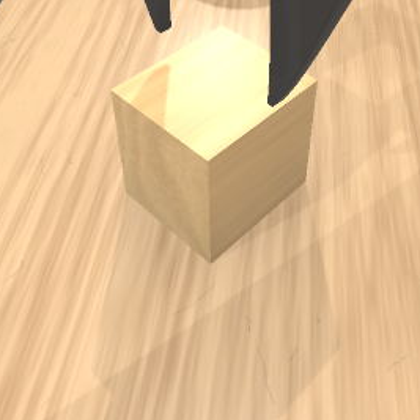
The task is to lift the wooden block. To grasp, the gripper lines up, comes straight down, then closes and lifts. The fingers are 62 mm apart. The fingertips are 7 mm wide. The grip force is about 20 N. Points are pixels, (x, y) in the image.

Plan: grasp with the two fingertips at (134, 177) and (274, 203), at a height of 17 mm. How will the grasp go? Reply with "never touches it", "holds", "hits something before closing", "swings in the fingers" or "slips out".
hits something before closing
